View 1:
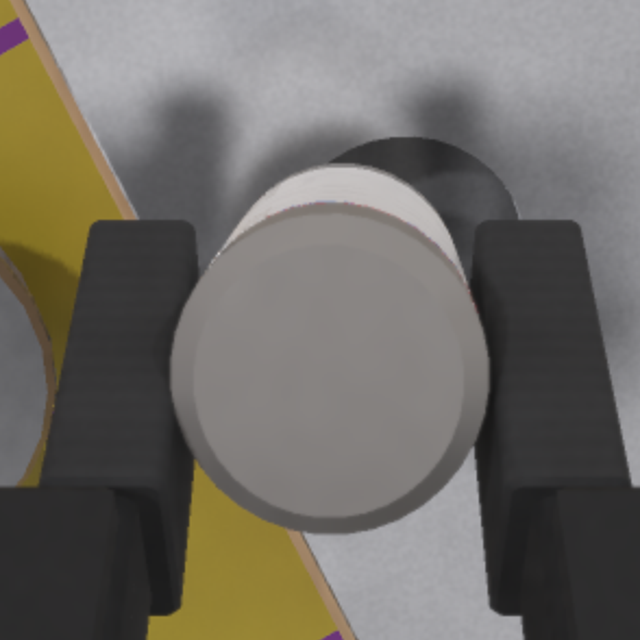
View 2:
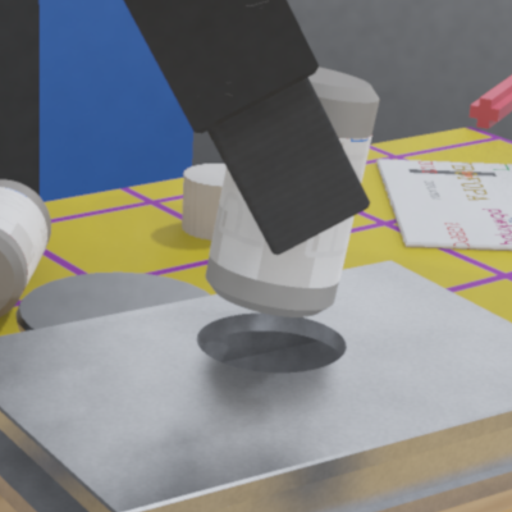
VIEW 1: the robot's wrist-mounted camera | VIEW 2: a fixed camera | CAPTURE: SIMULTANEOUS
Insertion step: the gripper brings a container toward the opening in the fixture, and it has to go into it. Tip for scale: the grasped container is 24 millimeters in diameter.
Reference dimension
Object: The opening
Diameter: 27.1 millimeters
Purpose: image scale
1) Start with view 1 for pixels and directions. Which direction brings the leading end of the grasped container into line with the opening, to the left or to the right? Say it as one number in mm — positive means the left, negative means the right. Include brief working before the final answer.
Leading end at (343, 276), opening at (404, 257)
Gap along the axis ≈ 5.6 mm
Pushed straight in, it lands at (340, 258)
Its miss has a component of 62.3 px to the left
Scale that way ≈ 9.16 px/mm
Offset = 62.3 / 9.16 = 6.8 mm
So: -6.8
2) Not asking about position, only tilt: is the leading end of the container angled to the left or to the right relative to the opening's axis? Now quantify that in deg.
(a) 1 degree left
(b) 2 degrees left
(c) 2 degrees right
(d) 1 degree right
c
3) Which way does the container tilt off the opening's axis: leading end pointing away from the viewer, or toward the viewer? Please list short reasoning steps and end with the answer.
Leading end at (343, 276)
30 mm back along its center line: (333, 343)
If it were straight, that would be at (359, 399)
The difference has a component of 57.7 px toward the viewer
At about 11.56 px/mm, that's 57.7 / 11.56 = 5.0 mm
Its tail end leans asin(5.0 / 30) = 10° that way, so its leading end points away from the viewer
So: Away
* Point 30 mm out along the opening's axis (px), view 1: (435, 370)
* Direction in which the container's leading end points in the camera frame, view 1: [0.03, 0.03, 1.00]
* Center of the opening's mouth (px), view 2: (271, 341)
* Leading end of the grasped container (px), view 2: (267, 298)
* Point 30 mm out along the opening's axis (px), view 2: (281, 182)
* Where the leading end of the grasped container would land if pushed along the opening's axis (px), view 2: (266, 326)
